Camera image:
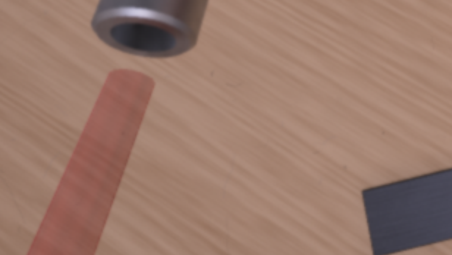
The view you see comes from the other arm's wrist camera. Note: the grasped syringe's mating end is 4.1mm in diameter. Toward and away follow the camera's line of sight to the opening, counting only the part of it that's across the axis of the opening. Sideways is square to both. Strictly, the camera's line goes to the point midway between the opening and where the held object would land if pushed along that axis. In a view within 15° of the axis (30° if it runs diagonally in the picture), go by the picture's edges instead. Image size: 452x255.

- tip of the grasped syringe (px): (132, 79)
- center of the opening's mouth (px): (143, 37)
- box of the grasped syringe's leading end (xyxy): [108, 69, 154, 89]
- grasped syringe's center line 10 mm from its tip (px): (76, 217)
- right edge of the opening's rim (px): (176, 44)
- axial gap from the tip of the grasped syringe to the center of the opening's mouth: 3 mm
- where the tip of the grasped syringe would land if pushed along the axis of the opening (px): (142, 46)
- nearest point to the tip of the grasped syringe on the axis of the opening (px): (132, 71)
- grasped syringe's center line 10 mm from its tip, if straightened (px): (86, 218)

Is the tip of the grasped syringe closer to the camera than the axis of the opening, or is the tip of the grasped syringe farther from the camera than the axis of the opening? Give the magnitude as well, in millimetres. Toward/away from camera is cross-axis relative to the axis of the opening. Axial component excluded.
1 mm farther
